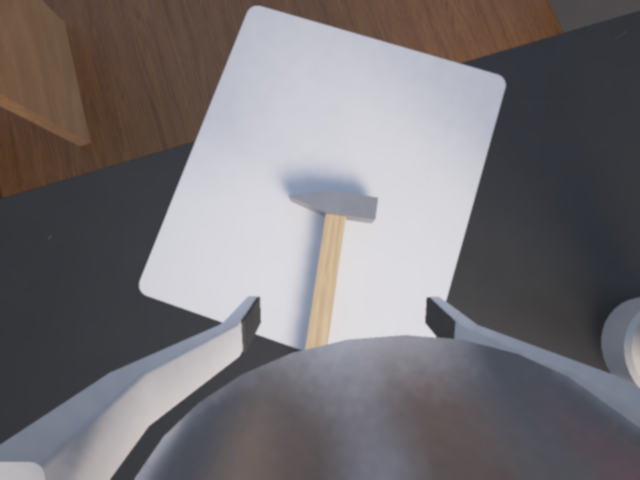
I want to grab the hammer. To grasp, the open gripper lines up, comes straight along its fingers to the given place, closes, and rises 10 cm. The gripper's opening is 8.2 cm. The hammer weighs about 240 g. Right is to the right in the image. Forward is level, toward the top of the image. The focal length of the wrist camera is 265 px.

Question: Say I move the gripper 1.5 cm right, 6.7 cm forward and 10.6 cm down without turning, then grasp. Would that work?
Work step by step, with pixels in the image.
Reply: Open fingertips: (305, 218) and (394, 218)
Their height above the table: 0.9 cm
Way in: clear.
The fingers overlap it by 1.2 cm from their tips.
Width at the pads: 4.6 cm
Once gripped, the pads press on it about 10° from head-on.
Weight: about 240 g
Center of mass: (337, 220)
The pads can hold that.
Answer: Yes.
